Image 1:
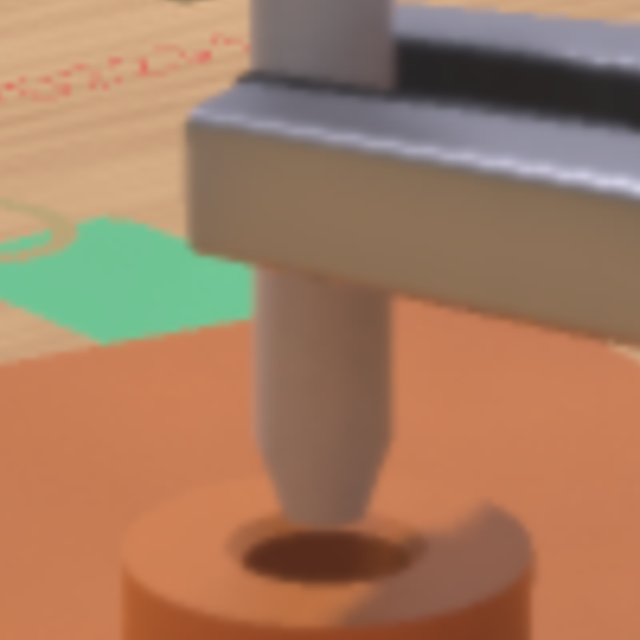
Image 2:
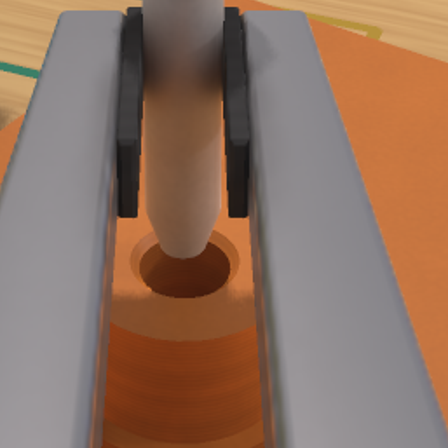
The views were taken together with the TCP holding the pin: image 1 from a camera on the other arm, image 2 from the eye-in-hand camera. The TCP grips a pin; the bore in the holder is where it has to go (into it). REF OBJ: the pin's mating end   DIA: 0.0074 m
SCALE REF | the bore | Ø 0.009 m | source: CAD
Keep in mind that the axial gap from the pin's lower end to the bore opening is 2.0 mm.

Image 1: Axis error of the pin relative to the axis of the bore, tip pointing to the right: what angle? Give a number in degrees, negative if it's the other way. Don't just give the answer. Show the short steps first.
Tip at (324, 511)
20 mm back along its center line: (322, 151)
If it were straight, that would be at (323, 151)
The difference has a component of 0.1 px to the left
At about 19.47 px/mm, that's 0.1 / 19.47 = 0.0 mm
Its back end leans asin(0.0 / 20) = 0° that way
So: 0

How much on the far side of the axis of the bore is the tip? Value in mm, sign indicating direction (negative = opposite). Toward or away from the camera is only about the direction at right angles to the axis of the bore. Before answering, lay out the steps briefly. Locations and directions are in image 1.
Image 1: tip at (324, 511), bore at (326, 546)
Image 2: tip at (183, 243), bore at (184, 259)
Let g be the gap along the axis, d the offset away from image 1's camera, and s the offset to the right in image 1
s ≈ -0.1 mm
In image 1 it looks 1.8 mm out along the axis: 0.93 g + 0.38 d = 1.8
In image 2 it looks -0.2 mm across the axis (right is positive): 0.88 d + 0.47 s = -0.2
Solving: g = 2.0 mm, d = -0.2 mm
So: -0.2
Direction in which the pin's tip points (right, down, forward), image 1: [0.03, 0.93, 0.37]
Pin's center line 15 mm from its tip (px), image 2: (183, 112)
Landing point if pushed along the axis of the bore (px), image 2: (183, 259)
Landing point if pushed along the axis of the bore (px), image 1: (324, 547)
